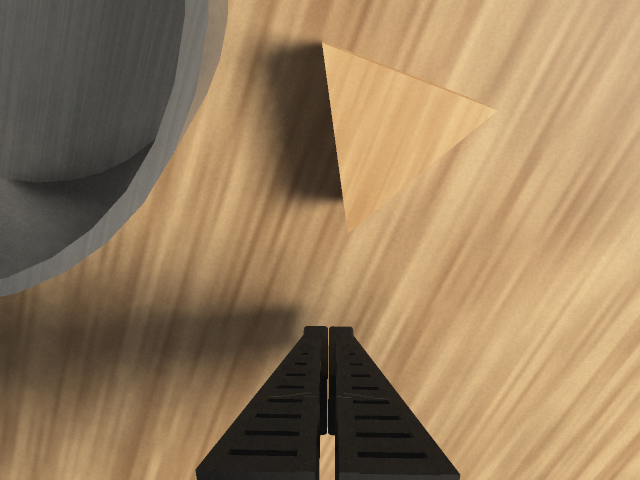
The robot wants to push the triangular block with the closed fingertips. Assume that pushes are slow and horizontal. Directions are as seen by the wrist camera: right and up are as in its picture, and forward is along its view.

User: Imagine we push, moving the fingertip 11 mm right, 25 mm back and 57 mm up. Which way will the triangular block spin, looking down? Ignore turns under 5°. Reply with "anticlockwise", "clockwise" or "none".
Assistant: clockwise

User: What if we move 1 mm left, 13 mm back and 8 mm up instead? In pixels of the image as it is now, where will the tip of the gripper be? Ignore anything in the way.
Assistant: (324, 334)
